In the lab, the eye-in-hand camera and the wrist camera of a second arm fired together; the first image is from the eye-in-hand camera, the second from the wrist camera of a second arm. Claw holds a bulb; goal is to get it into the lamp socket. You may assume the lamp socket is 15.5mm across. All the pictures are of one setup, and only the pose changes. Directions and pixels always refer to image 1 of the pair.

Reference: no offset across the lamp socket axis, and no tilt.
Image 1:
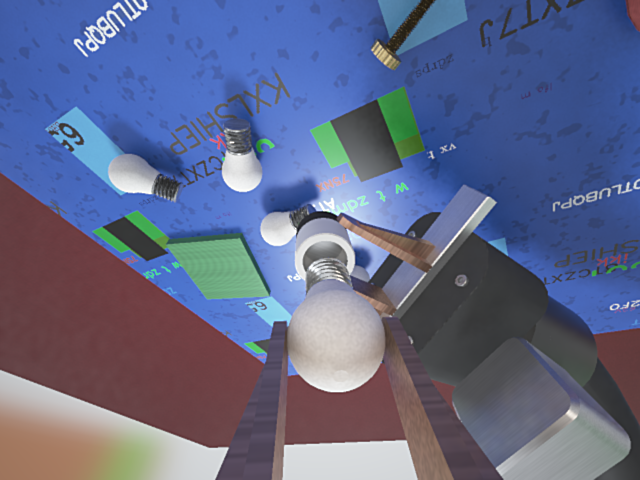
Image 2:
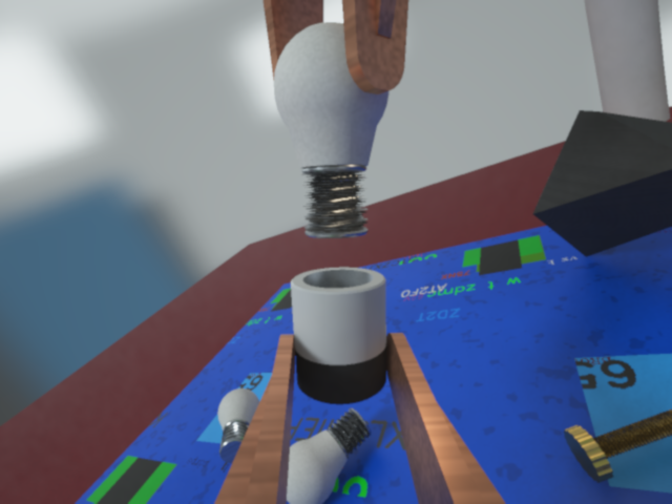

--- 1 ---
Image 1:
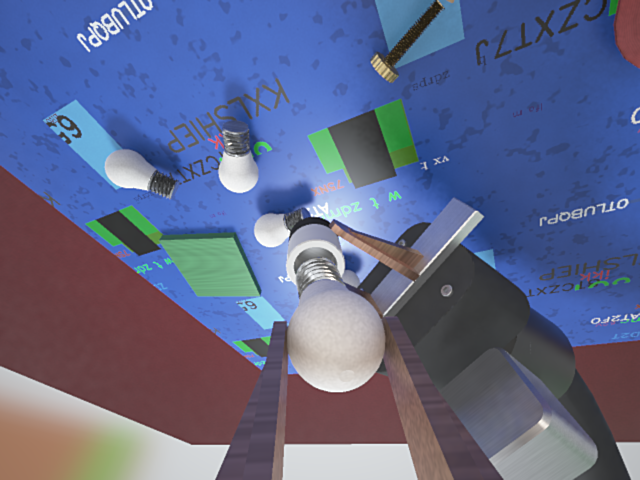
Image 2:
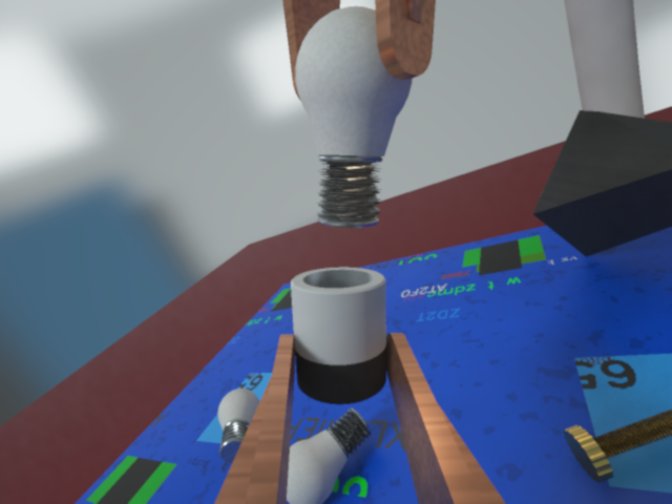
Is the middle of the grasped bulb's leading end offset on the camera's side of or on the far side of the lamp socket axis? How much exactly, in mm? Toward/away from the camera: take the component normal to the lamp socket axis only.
3.3 mm to the camera's side
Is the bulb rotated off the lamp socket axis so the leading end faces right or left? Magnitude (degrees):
6° left
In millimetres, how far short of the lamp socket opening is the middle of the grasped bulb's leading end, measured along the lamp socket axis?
12.1 mm

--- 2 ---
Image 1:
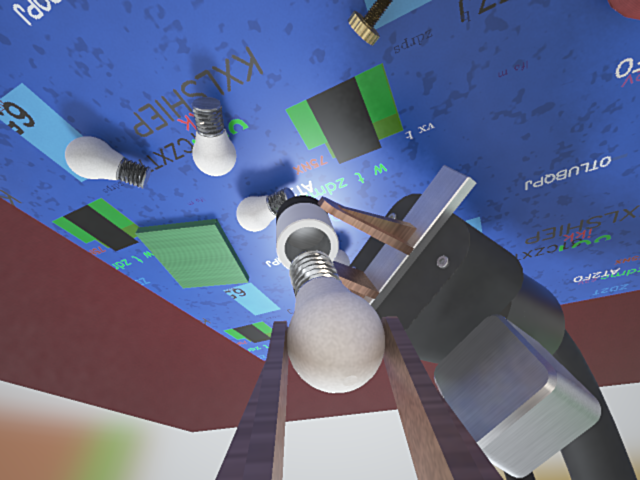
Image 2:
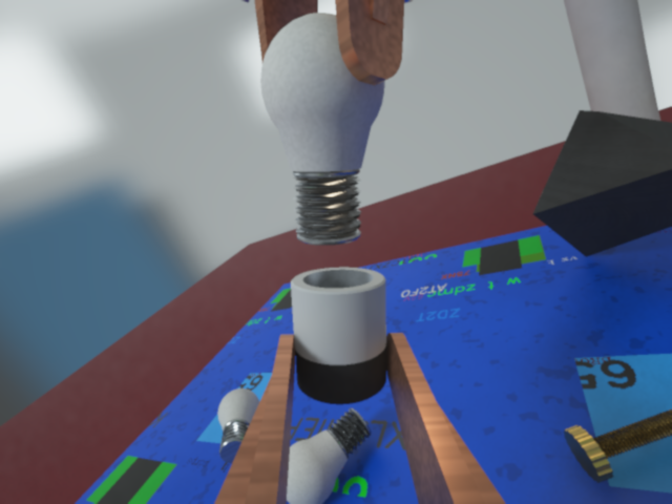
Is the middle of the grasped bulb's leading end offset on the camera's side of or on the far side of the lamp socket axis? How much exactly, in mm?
1.9 mm to the far side
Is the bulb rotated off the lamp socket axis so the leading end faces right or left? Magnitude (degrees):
5° left
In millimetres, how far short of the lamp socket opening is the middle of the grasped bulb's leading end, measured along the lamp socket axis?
9.4 mm
